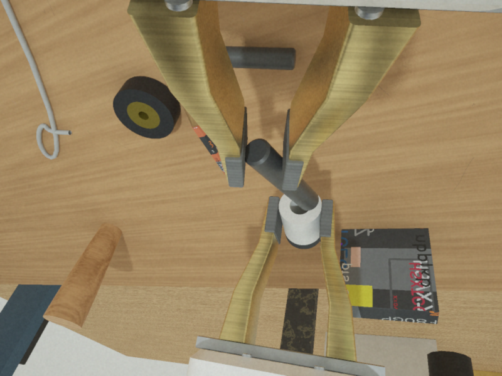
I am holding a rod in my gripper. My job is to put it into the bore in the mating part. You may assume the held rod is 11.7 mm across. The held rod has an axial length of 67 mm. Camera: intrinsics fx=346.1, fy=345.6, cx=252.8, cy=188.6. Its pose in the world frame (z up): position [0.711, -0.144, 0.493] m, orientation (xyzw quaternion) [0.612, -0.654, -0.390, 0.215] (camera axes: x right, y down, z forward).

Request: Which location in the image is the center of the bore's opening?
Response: (300, 205)
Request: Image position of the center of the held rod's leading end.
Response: (309, 200)
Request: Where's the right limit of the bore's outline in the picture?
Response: (310, 204)
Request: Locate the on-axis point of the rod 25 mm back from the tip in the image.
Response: (293, 186)
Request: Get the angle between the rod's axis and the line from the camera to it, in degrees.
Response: 25
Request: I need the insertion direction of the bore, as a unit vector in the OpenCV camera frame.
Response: [0.18, 0.53, 0.83]
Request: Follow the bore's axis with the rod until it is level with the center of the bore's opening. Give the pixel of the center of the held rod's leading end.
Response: (309, 207)
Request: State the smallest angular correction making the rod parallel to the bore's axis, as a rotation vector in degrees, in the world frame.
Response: [2, 13, -14]
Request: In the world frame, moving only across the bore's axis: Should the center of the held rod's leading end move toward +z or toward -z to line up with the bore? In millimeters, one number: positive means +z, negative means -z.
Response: -1.1
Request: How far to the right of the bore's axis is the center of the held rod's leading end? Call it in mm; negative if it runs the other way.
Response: 5.3
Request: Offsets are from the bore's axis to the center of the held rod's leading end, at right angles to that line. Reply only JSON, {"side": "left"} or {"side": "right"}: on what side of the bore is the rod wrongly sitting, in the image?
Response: {"side": "right"}
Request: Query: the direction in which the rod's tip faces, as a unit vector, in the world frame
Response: [-0.91, -0.24, -0.35]
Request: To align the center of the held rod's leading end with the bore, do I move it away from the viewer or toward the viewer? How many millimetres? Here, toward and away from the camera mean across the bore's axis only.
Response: 2.2 mm away
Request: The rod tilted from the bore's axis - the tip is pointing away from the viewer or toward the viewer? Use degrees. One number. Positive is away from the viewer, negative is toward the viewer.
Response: 10
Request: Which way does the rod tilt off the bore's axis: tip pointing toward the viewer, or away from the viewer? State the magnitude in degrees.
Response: 10° away
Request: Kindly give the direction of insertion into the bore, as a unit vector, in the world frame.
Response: [-0.99, 0.00, -0.13]
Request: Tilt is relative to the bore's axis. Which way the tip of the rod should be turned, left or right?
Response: It should be turned to the left.
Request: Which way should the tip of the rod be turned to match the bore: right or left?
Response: Left
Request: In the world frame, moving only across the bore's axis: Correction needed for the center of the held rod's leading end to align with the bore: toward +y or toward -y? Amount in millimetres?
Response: 5.6 mm +y
